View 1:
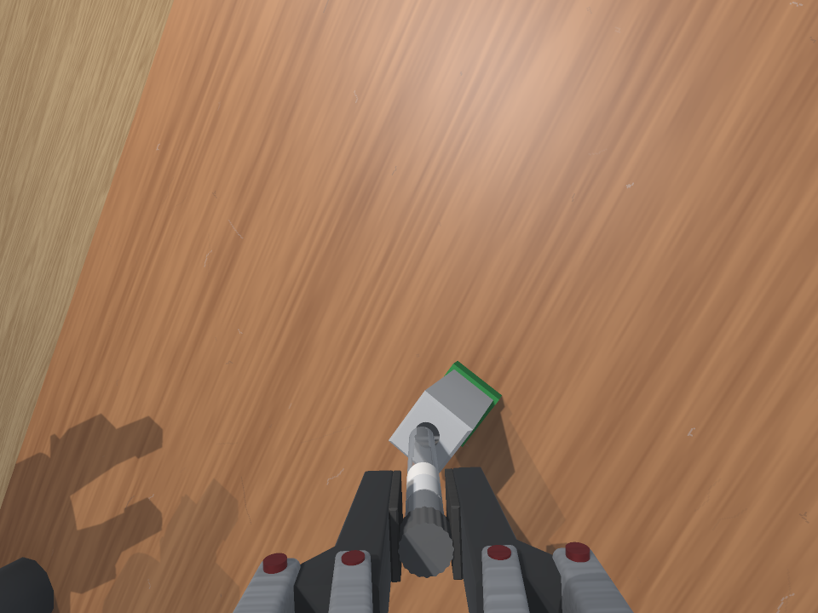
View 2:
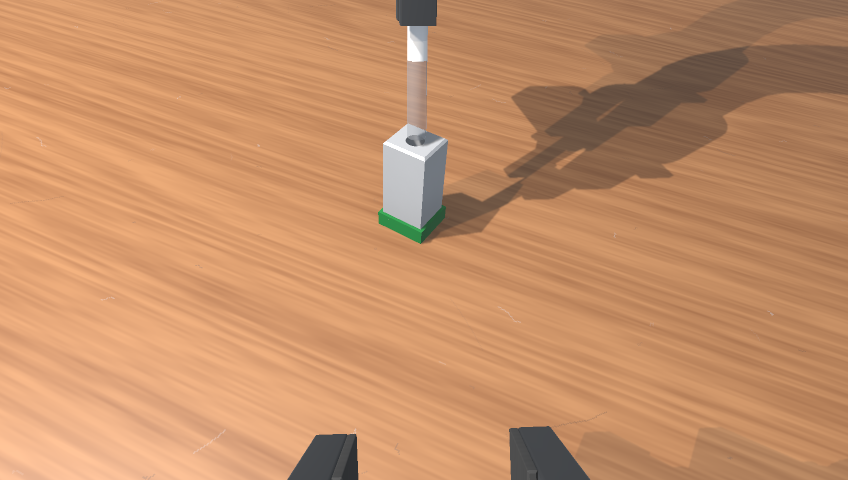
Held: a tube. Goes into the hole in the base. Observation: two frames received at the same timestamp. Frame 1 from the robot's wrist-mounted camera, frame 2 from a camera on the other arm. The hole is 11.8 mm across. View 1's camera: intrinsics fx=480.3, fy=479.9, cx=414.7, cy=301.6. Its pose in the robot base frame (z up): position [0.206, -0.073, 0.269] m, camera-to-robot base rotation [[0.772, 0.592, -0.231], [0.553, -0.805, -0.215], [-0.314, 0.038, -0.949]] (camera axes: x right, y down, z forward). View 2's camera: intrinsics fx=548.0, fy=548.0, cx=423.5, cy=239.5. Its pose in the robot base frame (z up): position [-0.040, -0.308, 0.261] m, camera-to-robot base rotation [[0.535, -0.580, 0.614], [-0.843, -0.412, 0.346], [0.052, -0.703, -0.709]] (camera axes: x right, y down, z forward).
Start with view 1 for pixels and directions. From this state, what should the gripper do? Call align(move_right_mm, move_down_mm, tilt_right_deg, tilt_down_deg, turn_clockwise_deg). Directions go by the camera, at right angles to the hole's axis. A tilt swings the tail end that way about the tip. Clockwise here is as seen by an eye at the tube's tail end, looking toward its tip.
align(1.5, -0.7, -18, 1, 0)
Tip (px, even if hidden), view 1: (421, 438)
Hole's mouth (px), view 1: (426, 435)
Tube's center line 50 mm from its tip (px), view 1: (423, 484)
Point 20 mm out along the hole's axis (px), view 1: (412, 450)
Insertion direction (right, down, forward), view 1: [0.31, -0.04, 0.95]
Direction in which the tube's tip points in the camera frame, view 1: [0.00, -0.02, 1.00]
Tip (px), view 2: (416, 137)
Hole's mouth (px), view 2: (415, 140)
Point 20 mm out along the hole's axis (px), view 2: (416, 112)
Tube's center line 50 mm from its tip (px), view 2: (417, 50)
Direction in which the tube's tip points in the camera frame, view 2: [-0.01, 0.89, 0.46]
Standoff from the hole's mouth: 3 mm
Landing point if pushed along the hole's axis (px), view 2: (416, 142)
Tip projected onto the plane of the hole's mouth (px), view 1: (423, 436)
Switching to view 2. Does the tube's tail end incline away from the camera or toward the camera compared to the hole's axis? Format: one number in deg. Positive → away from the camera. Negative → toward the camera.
18
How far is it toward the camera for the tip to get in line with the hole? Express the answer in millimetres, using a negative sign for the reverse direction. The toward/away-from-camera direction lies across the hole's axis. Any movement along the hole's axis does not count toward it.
-1
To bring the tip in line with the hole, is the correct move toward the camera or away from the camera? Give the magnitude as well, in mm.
Away, 1 mm
